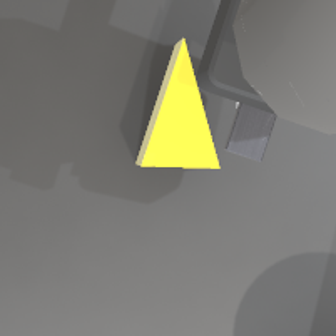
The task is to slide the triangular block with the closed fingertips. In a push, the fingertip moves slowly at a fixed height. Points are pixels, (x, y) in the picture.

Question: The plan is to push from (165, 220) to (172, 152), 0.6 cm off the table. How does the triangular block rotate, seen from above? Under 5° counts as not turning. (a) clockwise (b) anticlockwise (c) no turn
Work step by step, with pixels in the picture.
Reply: In the picture, it goes mostly up.
The center of mass is at (177, 124).
The push's line passes through the center of mass.
Pushing up, through the center of mass, slides it with almost no turn.
Answer: c
